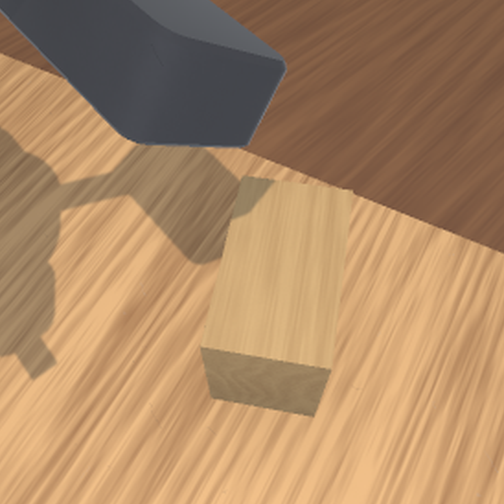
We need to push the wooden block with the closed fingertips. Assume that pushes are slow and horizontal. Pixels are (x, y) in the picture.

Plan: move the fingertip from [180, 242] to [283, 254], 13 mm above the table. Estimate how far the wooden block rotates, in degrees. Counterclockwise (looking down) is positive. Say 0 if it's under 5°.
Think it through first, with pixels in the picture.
In the picture, it goes mostly right.
The center of mass is at [278, 299]. Projected to the push's height, it's at [277, 315].
The push's line passes above the center of mass.
Pushing right, above the center of mass, turns it clockwise.
Answer: -38
